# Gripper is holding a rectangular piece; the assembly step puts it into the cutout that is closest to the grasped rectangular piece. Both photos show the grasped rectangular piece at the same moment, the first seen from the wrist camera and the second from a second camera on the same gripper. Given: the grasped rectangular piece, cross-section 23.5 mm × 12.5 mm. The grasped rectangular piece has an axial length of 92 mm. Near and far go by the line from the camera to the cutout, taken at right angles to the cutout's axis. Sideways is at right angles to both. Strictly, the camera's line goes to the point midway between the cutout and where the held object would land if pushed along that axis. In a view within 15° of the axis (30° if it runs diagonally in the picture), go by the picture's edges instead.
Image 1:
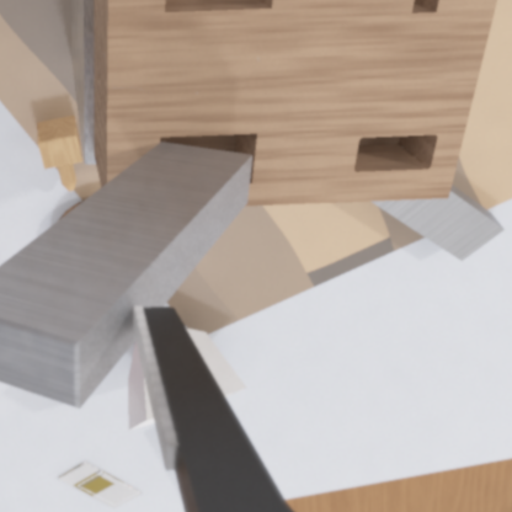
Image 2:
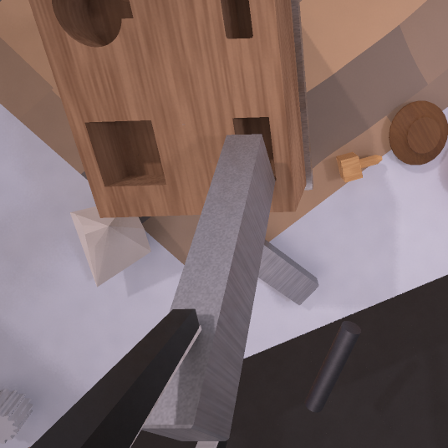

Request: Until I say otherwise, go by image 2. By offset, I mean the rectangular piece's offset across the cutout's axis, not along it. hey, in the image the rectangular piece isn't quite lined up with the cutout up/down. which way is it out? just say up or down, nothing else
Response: down
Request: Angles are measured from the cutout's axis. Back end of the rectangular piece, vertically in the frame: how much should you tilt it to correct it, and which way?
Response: 31°, up
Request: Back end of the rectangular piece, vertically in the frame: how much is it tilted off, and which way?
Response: 31°, down
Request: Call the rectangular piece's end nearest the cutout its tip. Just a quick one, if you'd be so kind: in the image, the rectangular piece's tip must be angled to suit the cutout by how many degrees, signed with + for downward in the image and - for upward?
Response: +31°
